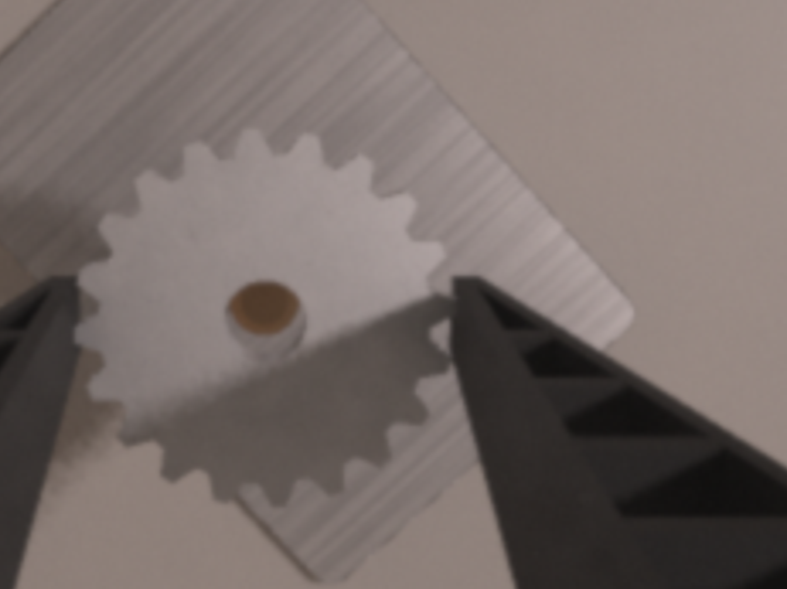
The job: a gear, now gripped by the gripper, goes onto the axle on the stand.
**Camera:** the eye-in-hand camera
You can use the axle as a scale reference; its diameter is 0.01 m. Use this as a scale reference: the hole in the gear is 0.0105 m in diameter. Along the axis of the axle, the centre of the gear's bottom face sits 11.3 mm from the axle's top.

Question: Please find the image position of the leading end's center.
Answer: (265, 313)

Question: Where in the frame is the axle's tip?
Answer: (264, 302)

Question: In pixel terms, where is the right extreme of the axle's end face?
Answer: (287, 302)

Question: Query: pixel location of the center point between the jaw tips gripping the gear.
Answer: (265, 311)

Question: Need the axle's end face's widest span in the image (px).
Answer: 47 px

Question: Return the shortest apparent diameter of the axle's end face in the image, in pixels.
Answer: 46 px

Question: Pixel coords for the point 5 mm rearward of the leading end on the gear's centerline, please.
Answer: (265, 318)

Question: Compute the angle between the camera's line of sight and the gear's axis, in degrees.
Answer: 7.3°

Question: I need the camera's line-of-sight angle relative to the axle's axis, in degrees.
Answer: 6.9°

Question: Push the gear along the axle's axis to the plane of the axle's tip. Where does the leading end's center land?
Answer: (265, 303)

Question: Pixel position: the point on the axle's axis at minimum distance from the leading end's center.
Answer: (264, 312)

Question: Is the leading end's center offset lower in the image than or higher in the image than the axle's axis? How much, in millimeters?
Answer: Lower, 0.1 mm

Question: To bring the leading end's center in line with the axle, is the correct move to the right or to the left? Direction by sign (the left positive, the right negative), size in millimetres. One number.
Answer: 0.1
